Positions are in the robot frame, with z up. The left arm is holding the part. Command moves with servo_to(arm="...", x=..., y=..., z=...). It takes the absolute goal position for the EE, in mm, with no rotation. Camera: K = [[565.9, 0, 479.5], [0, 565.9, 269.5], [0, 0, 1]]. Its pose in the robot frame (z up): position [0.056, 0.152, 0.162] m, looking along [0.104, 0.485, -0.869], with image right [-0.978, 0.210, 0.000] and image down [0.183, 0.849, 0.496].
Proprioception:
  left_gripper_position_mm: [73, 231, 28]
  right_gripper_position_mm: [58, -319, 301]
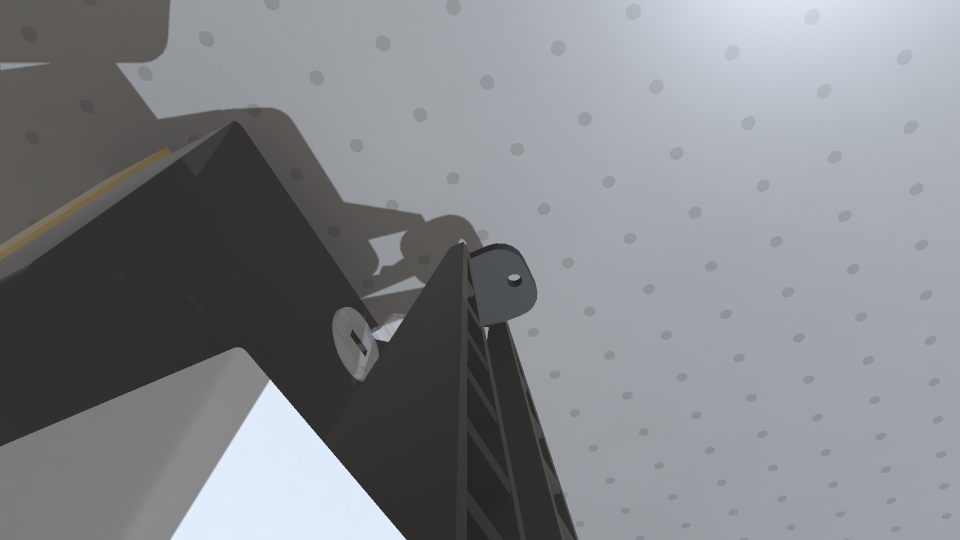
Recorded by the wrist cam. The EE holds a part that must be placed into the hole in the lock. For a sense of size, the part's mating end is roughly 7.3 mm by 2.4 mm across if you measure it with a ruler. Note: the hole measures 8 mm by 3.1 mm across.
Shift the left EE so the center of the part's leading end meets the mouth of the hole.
servo_to(arm="left", x=75, y=229, z=35)
